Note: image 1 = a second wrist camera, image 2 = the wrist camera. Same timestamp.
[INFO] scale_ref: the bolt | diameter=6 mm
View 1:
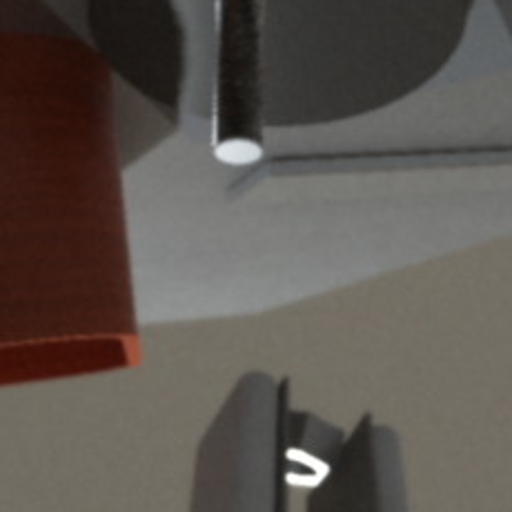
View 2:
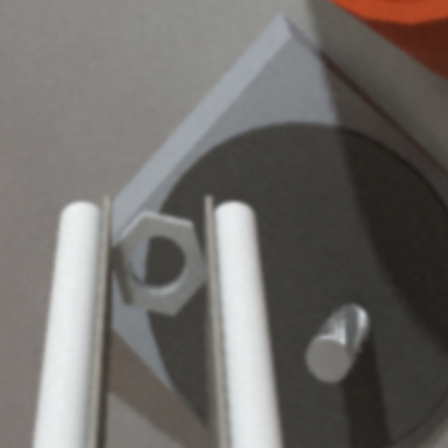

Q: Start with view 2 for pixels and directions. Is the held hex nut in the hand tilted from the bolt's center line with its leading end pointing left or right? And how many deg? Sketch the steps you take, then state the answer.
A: Leading end at (158, 258)
10 mm back along its center line: (158, 272)
If it were straight, that would be at (130, 273)
The difference has a component of 26.6 px right
At about 9.15 px/mm, that's 26.6 / 9.15 = 2.9 mm
Its tail end leans asin(2.9 / 10) = 17° that way, so its leading end points left
So: 17° left
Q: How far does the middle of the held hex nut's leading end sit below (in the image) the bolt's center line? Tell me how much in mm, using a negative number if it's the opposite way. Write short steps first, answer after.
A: Leading end at (158, 258), bolt at (328, 359)
Gap along the axis ≈ 26.4 mm
Pushed straight on, it lands at (215, 228)
Its miss has a component of 124.5 px up in the image
Scale that way ≈ 7.8 px/mm
Offset = 124.5 / 7.8 = 16.0 mm
So: -16.0
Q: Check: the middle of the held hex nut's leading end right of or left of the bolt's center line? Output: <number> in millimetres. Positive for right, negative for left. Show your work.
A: Leading end at (158, 258), bolt at (328, 359)
Gap along the axis ≈ 26.4 mm
Pushed straight on, it lands at (215, 228)
Its miss has a component of 111.3 px left
Scale that way ≈ 7.49 px/mm
Offset = 111.3 / 7.49 = 14.9 mm
So: -14.9
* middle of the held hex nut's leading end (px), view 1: (304, 426)
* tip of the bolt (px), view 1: (238, 152)
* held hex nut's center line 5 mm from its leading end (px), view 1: (293, 466)
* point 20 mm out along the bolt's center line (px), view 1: (236, 315)
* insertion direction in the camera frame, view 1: [-0.02, -0.86, 0.51]
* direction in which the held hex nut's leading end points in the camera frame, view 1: [0.25, -0.78, 0.57]
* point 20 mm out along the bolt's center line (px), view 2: (301, 401)
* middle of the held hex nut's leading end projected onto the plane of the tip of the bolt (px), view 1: (300, 227)
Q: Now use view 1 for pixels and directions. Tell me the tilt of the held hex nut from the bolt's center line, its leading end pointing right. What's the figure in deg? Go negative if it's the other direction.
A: +16
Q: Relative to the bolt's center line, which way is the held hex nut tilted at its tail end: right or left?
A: left
